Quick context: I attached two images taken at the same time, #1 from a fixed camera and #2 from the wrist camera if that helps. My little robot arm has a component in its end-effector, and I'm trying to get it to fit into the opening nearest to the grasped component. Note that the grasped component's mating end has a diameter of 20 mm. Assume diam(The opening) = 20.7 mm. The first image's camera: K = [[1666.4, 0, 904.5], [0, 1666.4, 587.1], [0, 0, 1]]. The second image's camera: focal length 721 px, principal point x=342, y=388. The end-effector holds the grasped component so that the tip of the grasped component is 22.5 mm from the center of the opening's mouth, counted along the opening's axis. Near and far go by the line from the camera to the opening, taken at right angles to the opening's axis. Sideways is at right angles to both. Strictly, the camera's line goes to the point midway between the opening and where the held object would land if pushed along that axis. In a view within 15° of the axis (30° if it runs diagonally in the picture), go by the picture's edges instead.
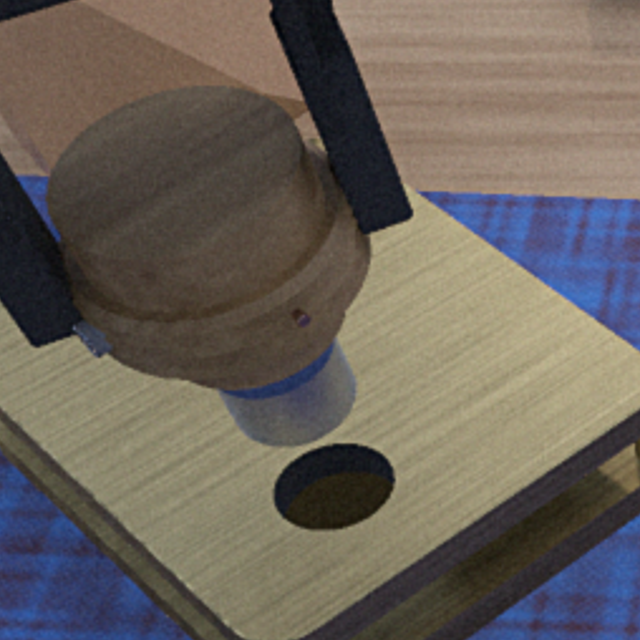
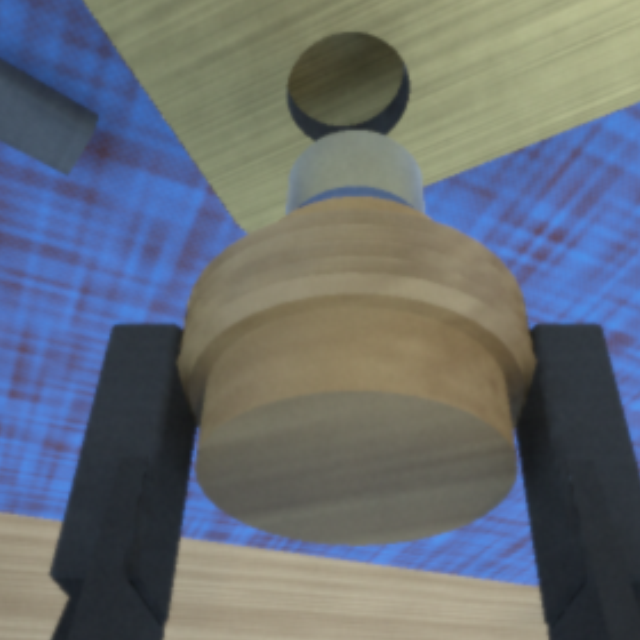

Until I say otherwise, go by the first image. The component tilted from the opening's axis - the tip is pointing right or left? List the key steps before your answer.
Tip at x=297, y=402
30 mm back along its center line: x=228, y=270
If it were straight, that would be at x=245, y=257
The difference has a component of 20.6 px left
At about 7.09 px/mm, that's 20.6 / 7.09 = 2.9 mm
Its tail end leans asin(2.9 / 30) = 6° that way, so its tip points right
Final answer: Right
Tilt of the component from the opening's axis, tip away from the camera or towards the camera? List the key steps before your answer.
Tip at x=297, y=402
30 mm back along its center line: x=228, y=270
If it were straight, that would be at x=245, y=257
The difference has a component of 6.8 px towards the camera
At about 4.28 px/mm, that's 6.8 / 4.28 = 1.6 mm
Its tail end leans asin(1.6 / 30) = 3° that way, so its tip points away from the camera
Final answer: Away
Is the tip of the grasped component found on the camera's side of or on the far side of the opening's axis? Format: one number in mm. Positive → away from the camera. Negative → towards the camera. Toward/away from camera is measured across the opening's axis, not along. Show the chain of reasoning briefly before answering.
The first image: tip at x=297, y=402, opening at x=334, y=486
The second image: tip at x=355, y=185, opening at x=348, y=94
Let g be the gap along the axis, d the offset away from the first image's camera, and s the offset to the right in the first image
s ≈ -1.0 mm
In the first image it looks 14.7 mm out along the axis: 0.71 g + 0.71 d = 14.7
In the second image it looks 12.5 mm out along the axis: 0.5 g - 0.86 d + 0.13 s = 12.5
Solving: g = 22.4 mm, d = -1.7 mm
Final answer: -1.7
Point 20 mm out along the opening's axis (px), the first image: x=305, y=403
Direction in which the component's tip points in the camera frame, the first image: [0.04, 0.56, 0.83]
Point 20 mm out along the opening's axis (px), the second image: x=360, y=164
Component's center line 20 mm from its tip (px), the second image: x=355, y=283
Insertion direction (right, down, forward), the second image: [-0.09, -0.78, 0.62]
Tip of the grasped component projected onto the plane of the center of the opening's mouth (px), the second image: x=342, y=104
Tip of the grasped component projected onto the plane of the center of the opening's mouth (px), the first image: x=330, y=494
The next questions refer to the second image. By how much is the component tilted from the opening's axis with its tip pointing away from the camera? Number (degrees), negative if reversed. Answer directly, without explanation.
-2
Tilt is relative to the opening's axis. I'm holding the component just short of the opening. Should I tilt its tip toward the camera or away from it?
Away from the camera.
